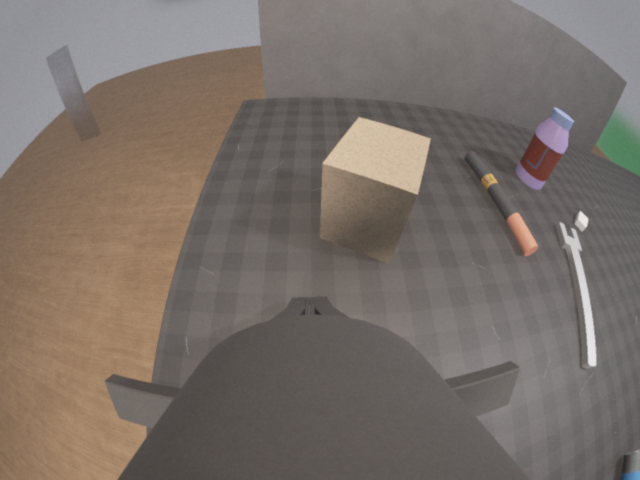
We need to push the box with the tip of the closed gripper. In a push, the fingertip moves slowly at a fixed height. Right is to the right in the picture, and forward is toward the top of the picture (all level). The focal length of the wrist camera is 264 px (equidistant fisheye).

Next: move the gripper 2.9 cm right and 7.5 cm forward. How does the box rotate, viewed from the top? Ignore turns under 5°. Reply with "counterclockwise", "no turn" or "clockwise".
clockwise
